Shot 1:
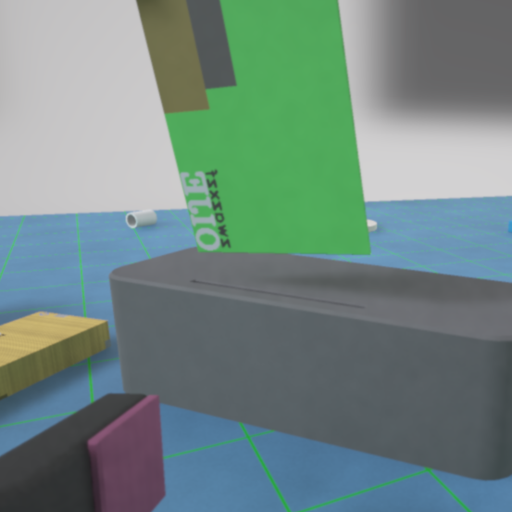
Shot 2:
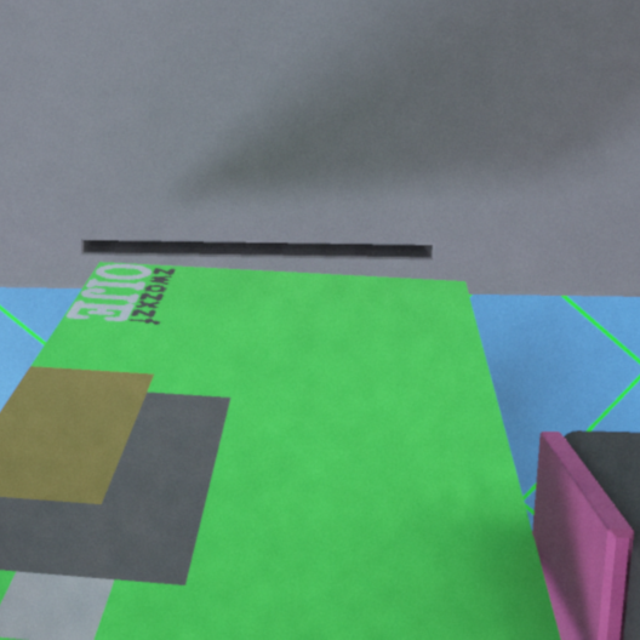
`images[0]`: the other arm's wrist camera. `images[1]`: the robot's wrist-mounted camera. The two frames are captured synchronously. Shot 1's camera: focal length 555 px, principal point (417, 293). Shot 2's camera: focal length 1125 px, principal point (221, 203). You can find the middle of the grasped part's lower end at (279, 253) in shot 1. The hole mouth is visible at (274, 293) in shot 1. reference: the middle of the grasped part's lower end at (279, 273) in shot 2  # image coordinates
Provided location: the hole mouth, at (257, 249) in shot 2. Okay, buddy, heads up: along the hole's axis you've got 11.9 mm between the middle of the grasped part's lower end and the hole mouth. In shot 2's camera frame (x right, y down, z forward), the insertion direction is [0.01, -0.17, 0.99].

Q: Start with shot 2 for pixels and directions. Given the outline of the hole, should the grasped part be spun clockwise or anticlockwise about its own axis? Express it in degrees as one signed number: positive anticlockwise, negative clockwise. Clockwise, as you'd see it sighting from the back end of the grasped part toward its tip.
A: 1

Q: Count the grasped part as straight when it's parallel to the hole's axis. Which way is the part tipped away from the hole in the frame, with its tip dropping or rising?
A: rising

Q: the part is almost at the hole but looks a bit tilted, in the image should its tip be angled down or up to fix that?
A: its tip should be angled down.

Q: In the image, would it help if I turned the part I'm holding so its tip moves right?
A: No

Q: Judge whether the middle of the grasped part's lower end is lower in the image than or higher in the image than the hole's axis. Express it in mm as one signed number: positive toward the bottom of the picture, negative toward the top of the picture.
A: 1.2

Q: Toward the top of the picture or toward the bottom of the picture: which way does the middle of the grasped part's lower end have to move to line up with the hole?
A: Up

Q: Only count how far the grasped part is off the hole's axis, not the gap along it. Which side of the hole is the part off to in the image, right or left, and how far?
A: Right, 3.0 mm

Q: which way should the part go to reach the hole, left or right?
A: left

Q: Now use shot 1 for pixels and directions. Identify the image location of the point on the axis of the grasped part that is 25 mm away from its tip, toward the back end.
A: (261, 158)

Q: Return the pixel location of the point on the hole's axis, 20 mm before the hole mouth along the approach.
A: (271, 221)

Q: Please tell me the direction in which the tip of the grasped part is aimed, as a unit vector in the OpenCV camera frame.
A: [0.10, 0.93, 0.36]

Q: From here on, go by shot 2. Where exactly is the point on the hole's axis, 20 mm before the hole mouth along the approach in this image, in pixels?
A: (260, 278)

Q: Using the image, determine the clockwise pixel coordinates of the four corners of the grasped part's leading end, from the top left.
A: (109, 262), (455, 280), (455, 286), (109, 267)

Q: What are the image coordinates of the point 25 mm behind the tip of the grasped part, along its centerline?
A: (266, 340)

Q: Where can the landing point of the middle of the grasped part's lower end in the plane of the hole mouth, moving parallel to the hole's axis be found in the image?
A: (276, 256)

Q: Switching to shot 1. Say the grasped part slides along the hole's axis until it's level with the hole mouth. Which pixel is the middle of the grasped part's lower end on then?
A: (281, 295)
